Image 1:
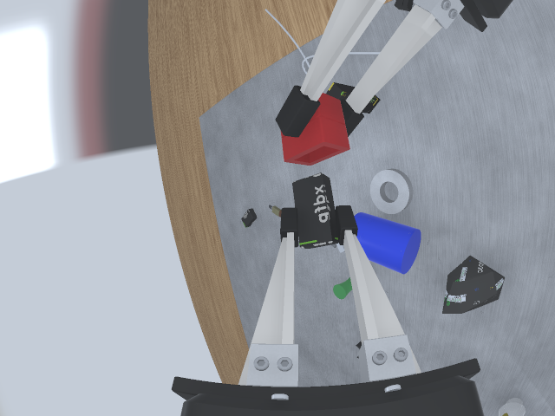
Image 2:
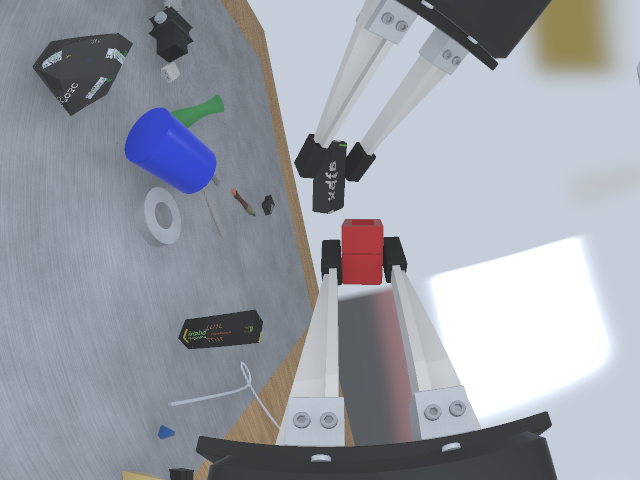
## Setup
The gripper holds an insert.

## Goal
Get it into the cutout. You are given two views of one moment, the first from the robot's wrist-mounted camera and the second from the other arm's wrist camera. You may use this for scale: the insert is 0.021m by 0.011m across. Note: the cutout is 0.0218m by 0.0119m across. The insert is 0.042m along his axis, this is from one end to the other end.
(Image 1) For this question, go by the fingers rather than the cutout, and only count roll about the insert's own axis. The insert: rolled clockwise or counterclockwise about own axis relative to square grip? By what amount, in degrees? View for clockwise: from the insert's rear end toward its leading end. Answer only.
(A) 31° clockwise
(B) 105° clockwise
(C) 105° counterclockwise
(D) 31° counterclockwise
D
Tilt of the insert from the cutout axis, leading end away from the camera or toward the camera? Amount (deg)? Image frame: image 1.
7° away
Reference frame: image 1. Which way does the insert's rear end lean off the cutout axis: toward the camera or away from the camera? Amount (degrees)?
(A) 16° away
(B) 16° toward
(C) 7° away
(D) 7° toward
D
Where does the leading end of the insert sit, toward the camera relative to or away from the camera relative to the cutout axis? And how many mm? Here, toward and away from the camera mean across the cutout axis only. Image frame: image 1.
33.2 mm away
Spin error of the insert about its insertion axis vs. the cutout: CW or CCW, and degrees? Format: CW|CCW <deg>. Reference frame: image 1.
CW 18
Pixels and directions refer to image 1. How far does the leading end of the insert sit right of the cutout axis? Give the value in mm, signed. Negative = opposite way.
-4.9
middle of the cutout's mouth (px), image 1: (316, 155)
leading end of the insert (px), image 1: (310, 179)
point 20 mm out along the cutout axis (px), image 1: (321, 194)
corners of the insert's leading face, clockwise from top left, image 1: (293, 181), (321, 172), (327, 176), (301, 185)
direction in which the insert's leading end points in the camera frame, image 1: [-0.10, -0.96, 0.26]
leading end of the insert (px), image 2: (328, 210)
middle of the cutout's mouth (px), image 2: (362, 222)
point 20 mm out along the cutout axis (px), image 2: (362, 183)
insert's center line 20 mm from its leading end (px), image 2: (329, 177)
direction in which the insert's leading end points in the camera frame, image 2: [-0.04, 0.95, 0.30]
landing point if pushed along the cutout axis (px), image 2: (328, 216)
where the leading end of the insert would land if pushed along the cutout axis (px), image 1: (310, 173)
